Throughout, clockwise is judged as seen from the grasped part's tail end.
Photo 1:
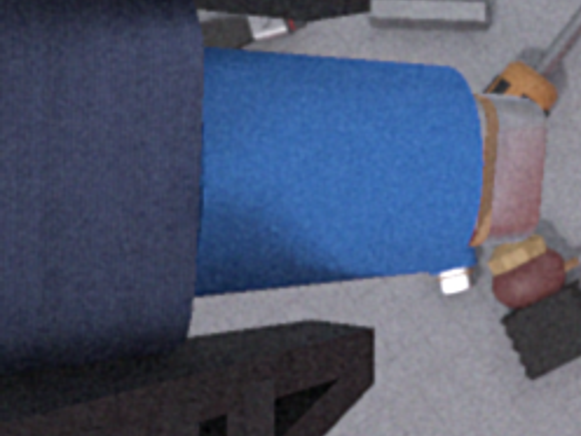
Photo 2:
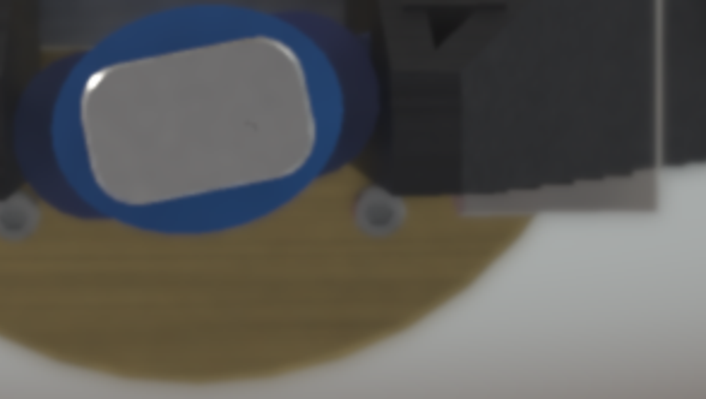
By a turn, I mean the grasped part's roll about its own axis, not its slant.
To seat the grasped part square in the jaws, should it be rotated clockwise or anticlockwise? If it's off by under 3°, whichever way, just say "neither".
anticlockwise
